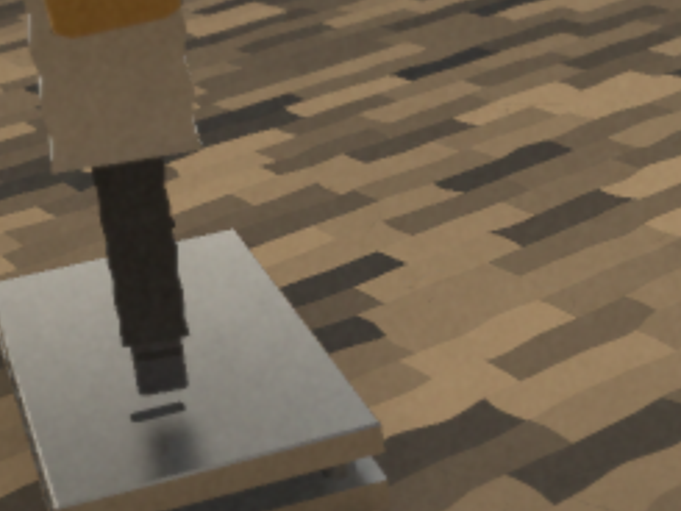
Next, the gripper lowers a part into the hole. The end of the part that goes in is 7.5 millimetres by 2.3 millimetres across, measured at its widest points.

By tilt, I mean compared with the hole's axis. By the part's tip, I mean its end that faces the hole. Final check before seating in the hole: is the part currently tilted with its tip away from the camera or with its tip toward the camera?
It is tilted with its tip 6° away from the camera.
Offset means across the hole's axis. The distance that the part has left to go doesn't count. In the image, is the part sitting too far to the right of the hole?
Yes
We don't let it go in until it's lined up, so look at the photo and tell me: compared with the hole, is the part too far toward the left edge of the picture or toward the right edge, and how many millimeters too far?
Toward the right edge, 1.3 mm
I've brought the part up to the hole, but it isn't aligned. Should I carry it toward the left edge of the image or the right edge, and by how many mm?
The left edge, 1.3 mm
